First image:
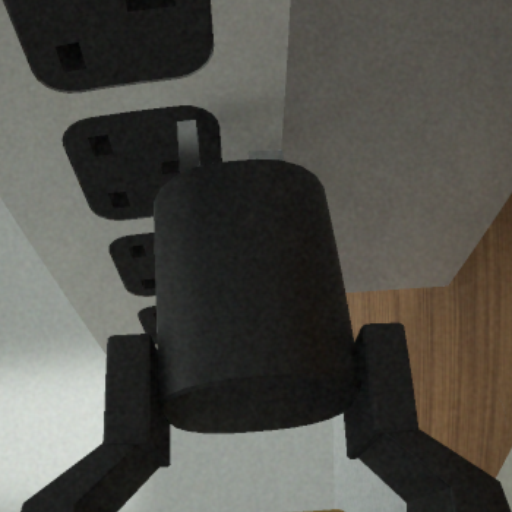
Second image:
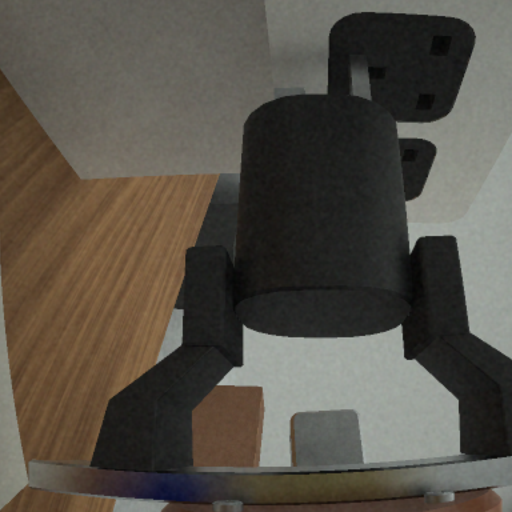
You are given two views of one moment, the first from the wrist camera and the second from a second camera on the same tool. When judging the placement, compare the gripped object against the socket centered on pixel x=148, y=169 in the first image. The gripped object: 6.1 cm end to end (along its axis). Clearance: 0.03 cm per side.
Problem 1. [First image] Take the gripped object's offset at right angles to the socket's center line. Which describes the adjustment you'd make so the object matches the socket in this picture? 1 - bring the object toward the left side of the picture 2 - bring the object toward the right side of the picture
1
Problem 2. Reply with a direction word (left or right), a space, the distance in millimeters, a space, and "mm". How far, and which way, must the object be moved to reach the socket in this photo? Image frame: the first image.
left 20.3 mm
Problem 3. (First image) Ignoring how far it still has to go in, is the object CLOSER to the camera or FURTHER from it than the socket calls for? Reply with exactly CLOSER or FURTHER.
CLOSER
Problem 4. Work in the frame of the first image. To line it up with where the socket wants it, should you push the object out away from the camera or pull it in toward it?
Push out
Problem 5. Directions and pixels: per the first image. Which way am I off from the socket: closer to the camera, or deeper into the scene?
Closer to the camera.
